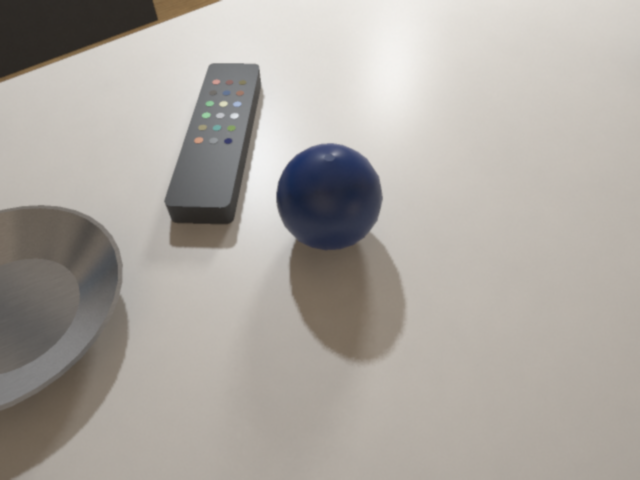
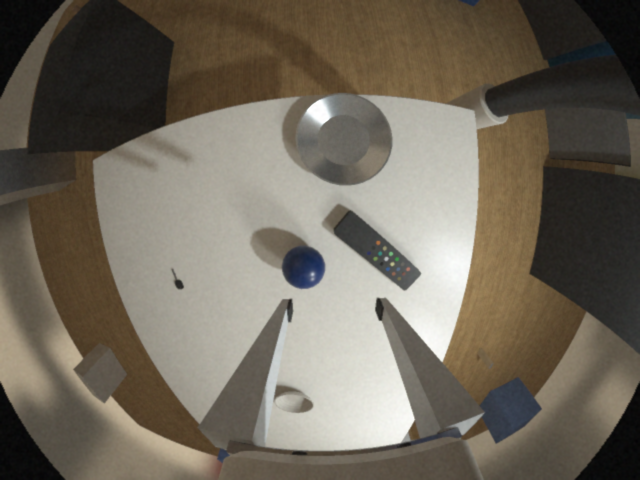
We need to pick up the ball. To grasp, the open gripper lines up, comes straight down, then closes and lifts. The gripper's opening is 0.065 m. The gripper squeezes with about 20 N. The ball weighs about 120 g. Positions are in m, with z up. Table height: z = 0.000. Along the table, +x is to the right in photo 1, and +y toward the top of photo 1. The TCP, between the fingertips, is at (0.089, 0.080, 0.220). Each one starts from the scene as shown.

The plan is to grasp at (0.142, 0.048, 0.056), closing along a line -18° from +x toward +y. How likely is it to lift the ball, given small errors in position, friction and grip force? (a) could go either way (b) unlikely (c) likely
b

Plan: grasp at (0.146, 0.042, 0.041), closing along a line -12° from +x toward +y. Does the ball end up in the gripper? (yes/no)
no

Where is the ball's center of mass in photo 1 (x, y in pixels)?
(329, 197)

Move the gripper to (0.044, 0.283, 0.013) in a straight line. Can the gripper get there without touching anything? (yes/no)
no

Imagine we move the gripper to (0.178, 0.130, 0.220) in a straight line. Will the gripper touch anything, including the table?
No.

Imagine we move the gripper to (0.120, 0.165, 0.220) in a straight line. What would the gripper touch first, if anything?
Nothing

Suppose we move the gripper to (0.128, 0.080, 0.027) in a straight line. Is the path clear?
No.
